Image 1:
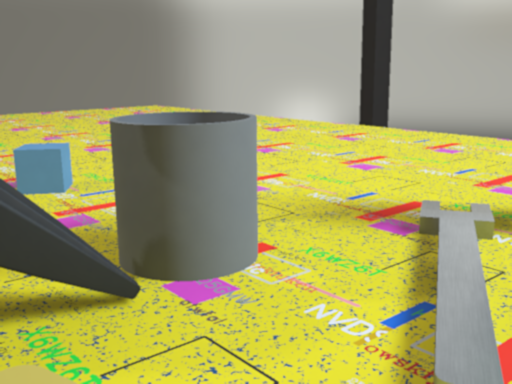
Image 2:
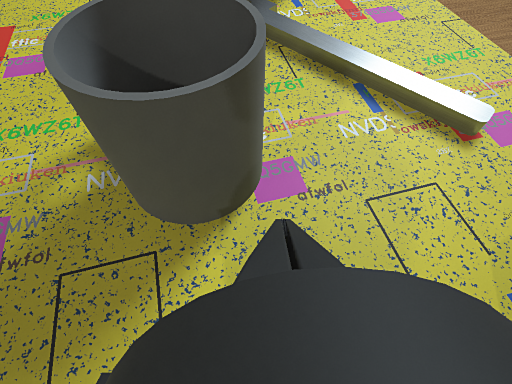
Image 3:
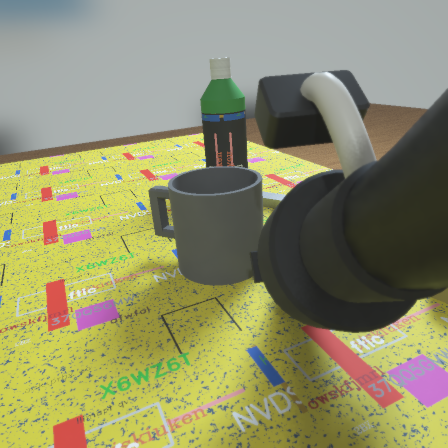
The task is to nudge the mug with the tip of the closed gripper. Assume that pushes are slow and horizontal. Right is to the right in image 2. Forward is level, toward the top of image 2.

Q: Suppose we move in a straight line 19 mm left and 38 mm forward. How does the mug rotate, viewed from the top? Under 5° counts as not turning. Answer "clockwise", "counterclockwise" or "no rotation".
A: counterclockwise
